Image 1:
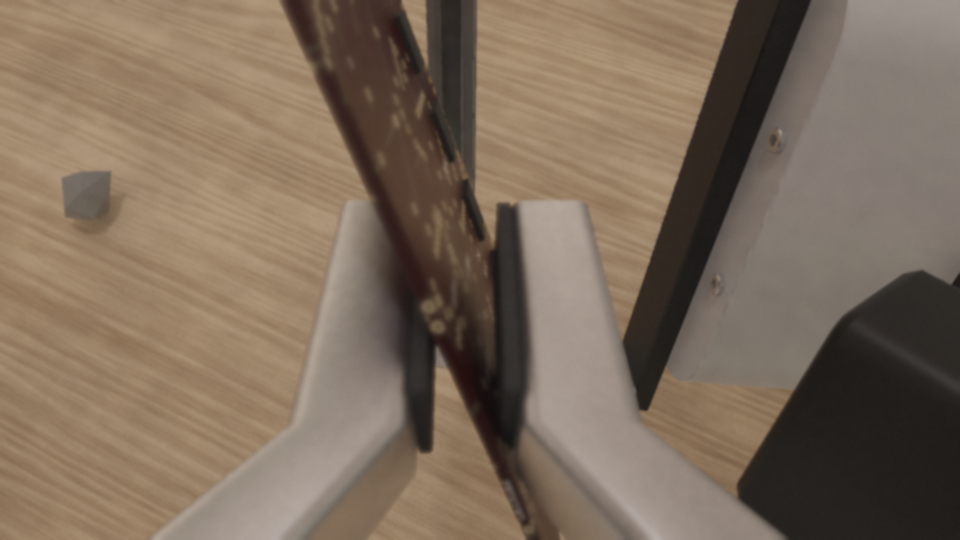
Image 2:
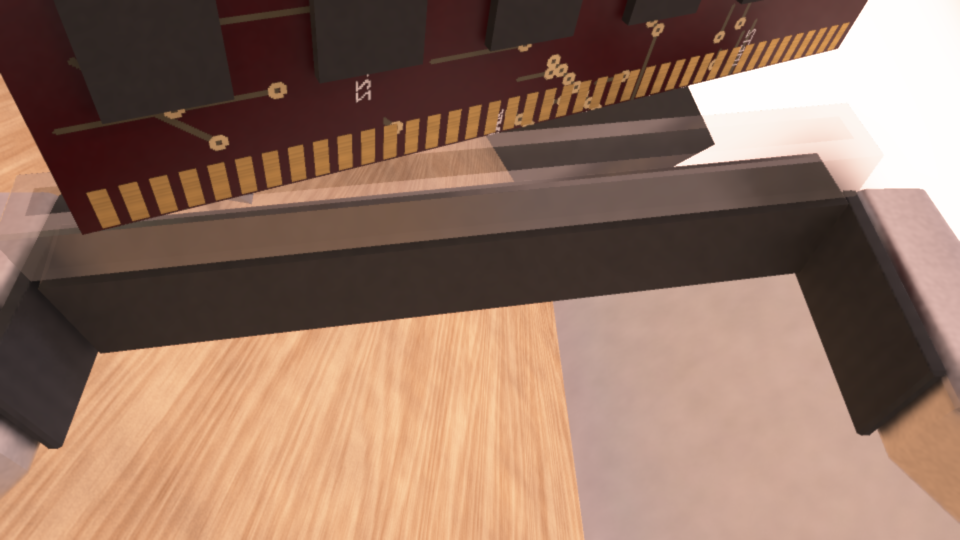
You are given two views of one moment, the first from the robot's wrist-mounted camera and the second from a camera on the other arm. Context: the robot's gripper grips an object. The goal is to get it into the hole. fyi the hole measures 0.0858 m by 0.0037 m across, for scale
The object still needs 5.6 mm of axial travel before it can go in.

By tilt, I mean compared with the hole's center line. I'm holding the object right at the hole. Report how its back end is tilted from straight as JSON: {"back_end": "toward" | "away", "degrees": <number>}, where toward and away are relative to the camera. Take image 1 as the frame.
{"back_end": "toward", "degrees": 7}

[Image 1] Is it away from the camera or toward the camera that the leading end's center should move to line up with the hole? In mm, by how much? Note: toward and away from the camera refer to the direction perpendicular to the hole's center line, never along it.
9 mm away

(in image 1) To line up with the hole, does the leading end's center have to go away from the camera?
yes

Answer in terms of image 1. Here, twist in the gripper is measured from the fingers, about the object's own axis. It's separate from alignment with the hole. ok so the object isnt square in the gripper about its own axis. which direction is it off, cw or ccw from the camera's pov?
ccw

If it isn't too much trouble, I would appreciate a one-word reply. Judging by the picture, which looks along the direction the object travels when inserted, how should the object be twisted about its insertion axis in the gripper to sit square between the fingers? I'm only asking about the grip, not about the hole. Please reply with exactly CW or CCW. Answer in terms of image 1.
CW

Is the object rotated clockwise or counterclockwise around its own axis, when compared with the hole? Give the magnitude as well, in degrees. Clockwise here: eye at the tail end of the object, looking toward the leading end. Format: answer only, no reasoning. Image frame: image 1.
20 deg counterclockwise
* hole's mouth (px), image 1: (453, 184)
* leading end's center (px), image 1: (454, 154)
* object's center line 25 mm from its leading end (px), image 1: (452, 204)
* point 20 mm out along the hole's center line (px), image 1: (457, 237)
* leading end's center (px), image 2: (553, 114)
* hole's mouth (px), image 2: (465, 162)
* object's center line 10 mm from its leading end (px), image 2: (578, 21)
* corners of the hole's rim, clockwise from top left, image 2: (34, 188), (838, 116), (853, 138), (25, 216)
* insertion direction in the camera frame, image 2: [-0.02, 0.58, 0.81]
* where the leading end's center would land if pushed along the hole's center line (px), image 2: (548, 155)
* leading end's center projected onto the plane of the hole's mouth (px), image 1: (453, 141)

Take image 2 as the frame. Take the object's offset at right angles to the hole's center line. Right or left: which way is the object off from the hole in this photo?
It's off to the right.

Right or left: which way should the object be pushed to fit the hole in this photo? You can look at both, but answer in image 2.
It should be pushed to the left.
